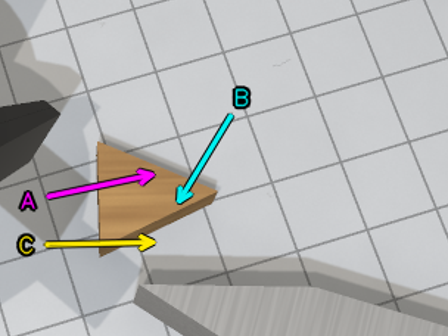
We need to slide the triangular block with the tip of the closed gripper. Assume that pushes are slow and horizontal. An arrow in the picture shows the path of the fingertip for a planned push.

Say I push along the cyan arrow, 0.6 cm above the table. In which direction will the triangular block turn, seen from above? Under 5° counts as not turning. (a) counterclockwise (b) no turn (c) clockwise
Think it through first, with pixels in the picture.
The push goes from [230, 116] to [179, 201].
In the picture, it goes mostly down.
The center of mass is at [137, 199].
The push's line passes right of the center of mass.
Pushing down, right of the center of mass, turns it clockwise.
Answer: c
